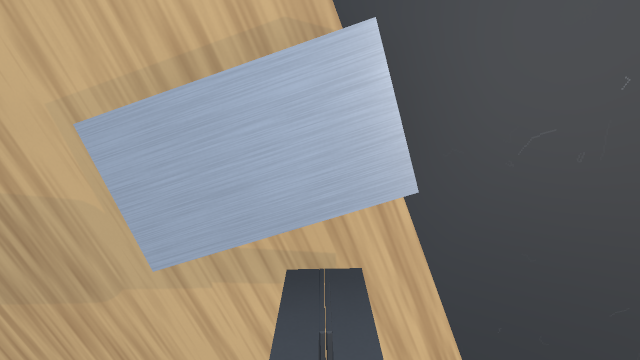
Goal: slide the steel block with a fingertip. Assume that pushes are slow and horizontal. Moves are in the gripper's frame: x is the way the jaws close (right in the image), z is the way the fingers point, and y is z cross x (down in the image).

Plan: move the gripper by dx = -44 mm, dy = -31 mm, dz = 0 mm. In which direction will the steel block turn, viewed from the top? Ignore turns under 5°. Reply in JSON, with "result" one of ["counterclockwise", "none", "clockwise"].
{"result": "clockwise"}

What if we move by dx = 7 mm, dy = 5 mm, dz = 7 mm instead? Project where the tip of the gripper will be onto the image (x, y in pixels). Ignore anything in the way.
[340, 284]

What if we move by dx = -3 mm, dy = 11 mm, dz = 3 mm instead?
[316, 301]
